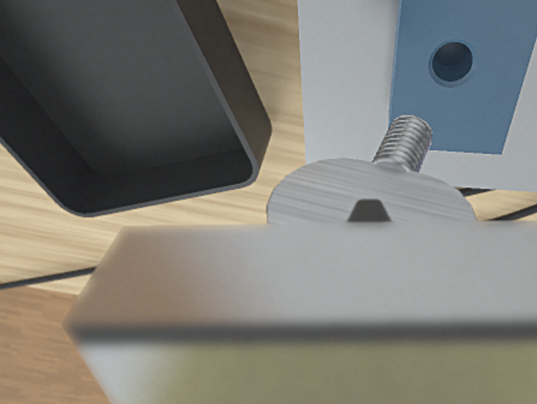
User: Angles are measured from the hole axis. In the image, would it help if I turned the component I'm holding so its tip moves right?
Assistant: No

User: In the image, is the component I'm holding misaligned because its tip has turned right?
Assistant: Yes

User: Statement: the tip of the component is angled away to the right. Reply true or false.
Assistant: true

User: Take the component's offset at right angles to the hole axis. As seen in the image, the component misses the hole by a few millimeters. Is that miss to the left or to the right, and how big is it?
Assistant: To the left, 11.2 mm
